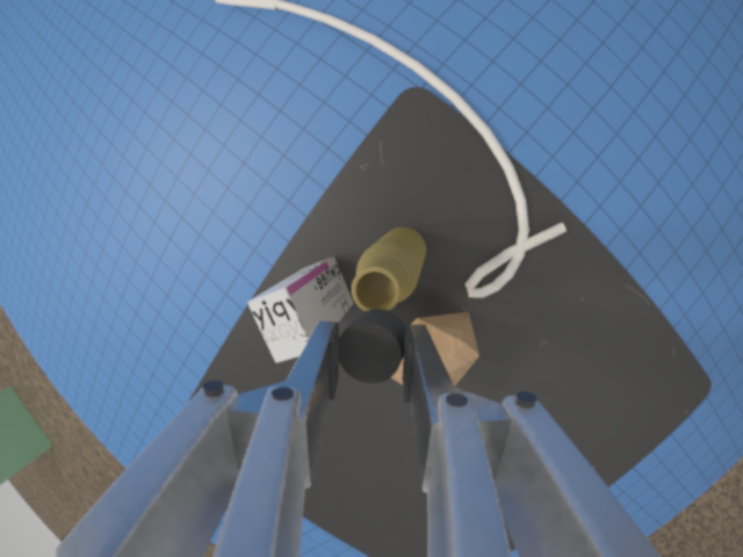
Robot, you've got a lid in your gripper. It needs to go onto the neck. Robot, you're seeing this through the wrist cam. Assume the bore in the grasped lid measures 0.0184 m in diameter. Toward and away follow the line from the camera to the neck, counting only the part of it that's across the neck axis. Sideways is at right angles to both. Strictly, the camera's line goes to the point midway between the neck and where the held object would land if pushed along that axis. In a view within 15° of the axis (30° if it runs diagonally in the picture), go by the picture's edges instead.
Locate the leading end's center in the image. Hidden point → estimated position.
(379, 337)

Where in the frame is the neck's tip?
(375, 291)

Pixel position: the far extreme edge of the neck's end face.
(364, 311)

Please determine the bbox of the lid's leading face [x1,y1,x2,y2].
[350, 308, 409, 364]

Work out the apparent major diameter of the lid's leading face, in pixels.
60

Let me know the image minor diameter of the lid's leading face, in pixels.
54

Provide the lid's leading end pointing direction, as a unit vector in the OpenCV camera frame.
[0.25, -0.20, 0.95]

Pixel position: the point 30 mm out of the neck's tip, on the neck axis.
(355, 321)

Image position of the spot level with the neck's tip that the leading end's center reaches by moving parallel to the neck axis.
(380, 335)

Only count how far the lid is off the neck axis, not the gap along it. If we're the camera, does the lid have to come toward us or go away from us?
toward us

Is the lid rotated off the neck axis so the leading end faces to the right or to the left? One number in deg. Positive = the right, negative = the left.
4

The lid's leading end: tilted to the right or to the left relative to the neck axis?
right

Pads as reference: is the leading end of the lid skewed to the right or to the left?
right

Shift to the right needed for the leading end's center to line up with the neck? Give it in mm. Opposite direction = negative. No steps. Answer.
-8.9
